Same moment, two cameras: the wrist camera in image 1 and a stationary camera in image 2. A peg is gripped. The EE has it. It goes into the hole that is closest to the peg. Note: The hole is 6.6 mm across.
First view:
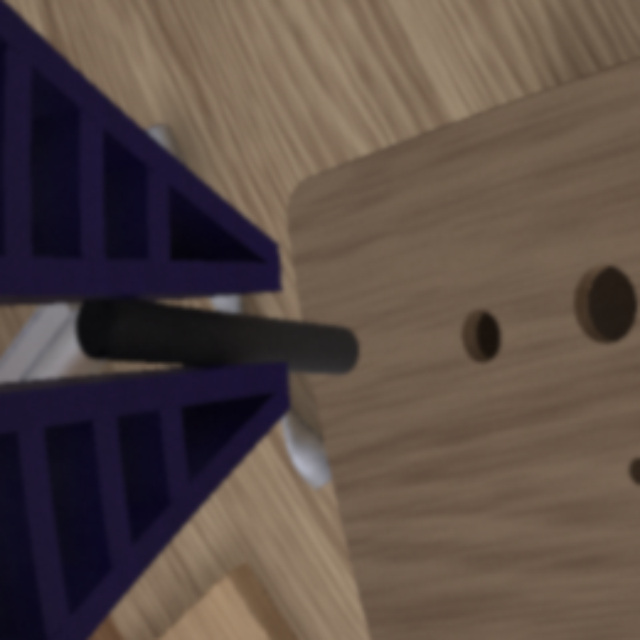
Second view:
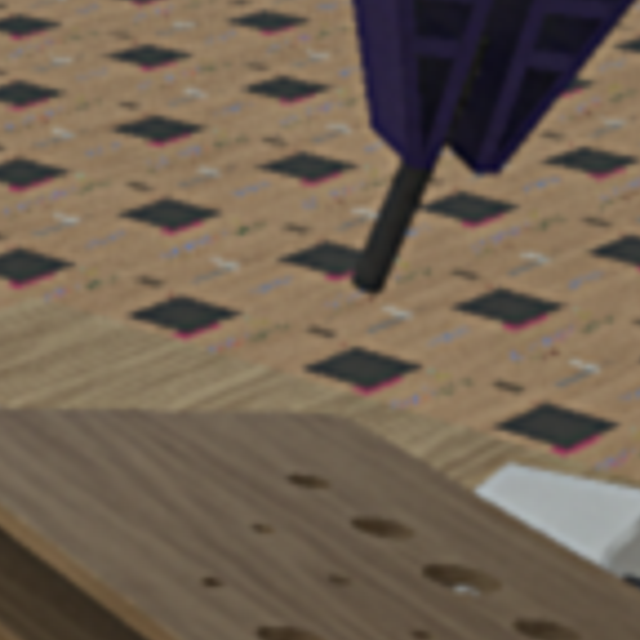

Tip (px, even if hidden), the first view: (342, 350)
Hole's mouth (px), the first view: (481, 336)
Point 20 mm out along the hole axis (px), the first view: (372, 346)
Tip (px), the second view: (365, 287)
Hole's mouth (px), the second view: (309, 481)
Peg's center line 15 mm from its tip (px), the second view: (405, 194)
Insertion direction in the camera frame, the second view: [-0.18, 0.93, 0.32]
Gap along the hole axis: 30.6 mm
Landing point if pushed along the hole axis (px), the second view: (324, 494)
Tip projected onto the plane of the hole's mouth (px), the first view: (516, 334)
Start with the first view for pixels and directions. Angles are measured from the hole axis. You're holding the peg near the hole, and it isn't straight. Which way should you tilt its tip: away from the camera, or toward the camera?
toward
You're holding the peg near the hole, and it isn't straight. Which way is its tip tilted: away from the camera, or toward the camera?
away
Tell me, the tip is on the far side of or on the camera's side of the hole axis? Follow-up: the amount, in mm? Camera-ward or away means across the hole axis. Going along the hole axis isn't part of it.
Camera's side, 5.7 mm
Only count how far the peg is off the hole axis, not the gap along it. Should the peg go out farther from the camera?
Yes
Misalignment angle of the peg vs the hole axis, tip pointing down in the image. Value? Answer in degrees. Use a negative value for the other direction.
+5
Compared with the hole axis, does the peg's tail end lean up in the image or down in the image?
Up
